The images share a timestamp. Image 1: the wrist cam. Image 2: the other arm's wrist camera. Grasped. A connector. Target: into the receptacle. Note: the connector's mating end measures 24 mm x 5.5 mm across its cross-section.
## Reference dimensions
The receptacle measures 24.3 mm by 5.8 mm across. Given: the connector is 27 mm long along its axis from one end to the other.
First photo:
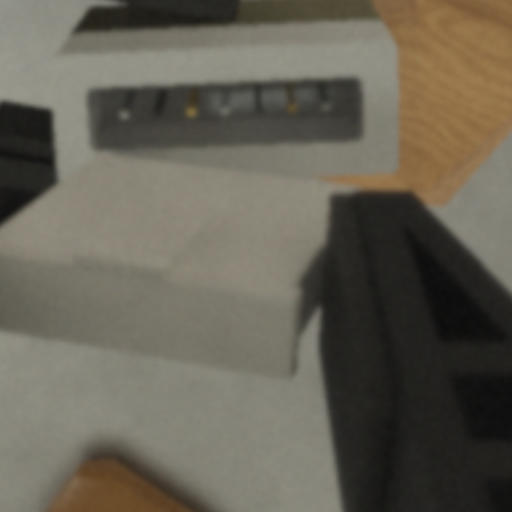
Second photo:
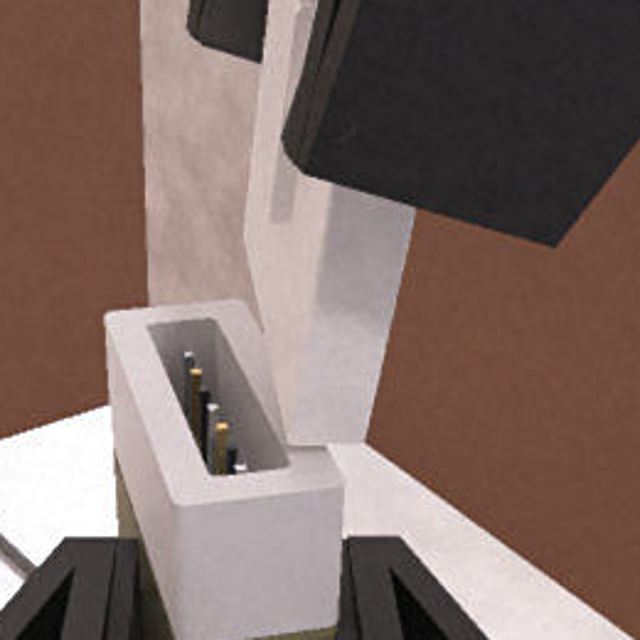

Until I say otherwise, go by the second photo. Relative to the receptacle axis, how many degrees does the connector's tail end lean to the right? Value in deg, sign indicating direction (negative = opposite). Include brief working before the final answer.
Leading end at (299, 332)
10 mm back along its center line: (317, 221)
If it were straight, that would be at (303, 203)
The difference has a component of 13.1 px to the right
At about 14.37 px/mm, that's 13.1 / 14.37 = 0.9 mm
Its tail end leans asin(0.9 / 10) = 5° that way, so its leading end points to the left
Final answer: +5
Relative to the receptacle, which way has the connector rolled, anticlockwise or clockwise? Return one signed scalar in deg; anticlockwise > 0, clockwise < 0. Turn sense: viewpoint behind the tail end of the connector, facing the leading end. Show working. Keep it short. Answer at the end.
Across its leading end, its midline runs from (263, 333) to (335, 332)
Matched to the receptacle, that would run from (263, 335) to (334, 329)
So it's rolled about 5° clockwise
Final answer: -5
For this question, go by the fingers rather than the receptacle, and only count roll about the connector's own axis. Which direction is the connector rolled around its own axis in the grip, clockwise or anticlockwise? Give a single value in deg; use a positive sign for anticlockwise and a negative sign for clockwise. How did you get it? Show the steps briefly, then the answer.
Across its leading end, its midline runs from (263, 333) to (335, 332)
Square in the fingers, that would run from (263, 334) to (335, 331)
So it's rolled about 2° clockwise
Final answer: -2
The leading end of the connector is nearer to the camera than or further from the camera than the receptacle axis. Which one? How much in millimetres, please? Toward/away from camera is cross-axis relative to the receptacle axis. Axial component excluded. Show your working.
The second photo: leading end at (299, 332), receptacle at (212, 389)
The first photo: leading end at (224, 198), receptacle at (224, 114)
Let g be the gap along the axis, d the offset away from the second photo's camera, and s the offset to the right in the second photo
s ≈ 6.4 mm
In the second photo it looks 4.1 mm out along the axis: 0.88 g + 0.48 d - 0.02 s = 4.1
In the first photo it looks 0.6 mm across the axis (right is positive): 0.99 d - 0.13 s = 0.6
Solving: g = 4.0 mm, d = 1.4 mm
Final answer: further, 1.4 mm
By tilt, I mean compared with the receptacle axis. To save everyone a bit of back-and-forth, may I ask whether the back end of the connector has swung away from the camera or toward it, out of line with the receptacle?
Toward
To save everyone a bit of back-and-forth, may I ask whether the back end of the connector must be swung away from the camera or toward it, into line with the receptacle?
Away
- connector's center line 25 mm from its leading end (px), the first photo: (128, 300)
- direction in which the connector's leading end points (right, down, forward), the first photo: [0.34, -0.28, 0.90]
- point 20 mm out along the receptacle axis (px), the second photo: (210, 125)
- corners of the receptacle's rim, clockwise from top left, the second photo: (145, 324), (215, 317), (293, 467), (210, 477)
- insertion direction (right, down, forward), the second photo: [0.00, 0.82, 0.57]
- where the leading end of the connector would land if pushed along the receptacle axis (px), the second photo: (297, 381)
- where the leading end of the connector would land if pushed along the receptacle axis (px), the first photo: (225, 186)
